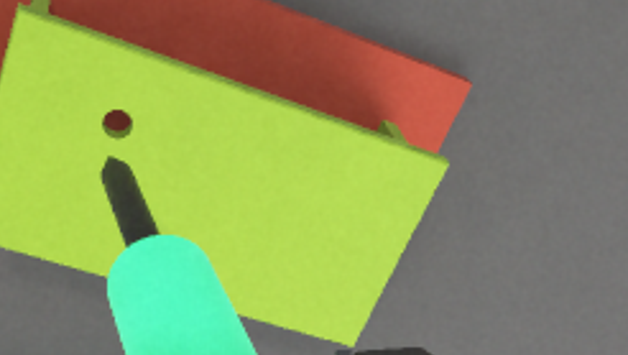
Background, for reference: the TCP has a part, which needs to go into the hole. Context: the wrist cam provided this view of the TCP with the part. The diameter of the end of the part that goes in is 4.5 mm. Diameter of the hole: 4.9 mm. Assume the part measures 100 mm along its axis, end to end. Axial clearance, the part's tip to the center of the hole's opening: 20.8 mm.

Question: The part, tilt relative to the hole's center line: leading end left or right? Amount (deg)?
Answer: Left, 8°
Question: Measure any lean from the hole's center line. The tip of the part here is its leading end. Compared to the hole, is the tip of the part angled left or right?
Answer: Left.
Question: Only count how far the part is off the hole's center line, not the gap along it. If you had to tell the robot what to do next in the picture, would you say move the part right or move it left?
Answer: I'd say move it right.
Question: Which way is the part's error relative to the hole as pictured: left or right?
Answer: Left
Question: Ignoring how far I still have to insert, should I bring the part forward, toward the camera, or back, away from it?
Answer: I should bring it back.
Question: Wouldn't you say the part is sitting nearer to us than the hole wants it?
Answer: Yes
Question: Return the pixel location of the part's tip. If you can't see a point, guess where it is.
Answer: (109, 158)
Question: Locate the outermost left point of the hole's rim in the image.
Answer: (102, 124)
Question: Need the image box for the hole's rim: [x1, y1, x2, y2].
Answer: [102, 109, 132, 138]
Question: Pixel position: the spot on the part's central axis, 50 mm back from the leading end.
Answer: (179, 329)
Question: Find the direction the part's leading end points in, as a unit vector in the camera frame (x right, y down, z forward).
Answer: [-0.26, -0.56, 0.79]
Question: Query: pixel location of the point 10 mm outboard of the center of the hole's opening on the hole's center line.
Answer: (118, 147)
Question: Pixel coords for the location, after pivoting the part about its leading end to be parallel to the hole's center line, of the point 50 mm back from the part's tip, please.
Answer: (112, 341)
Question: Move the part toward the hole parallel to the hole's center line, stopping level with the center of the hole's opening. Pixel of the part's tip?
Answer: (108, 108)
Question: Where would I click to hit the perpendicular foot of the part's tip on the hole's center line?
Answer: (119, 175)
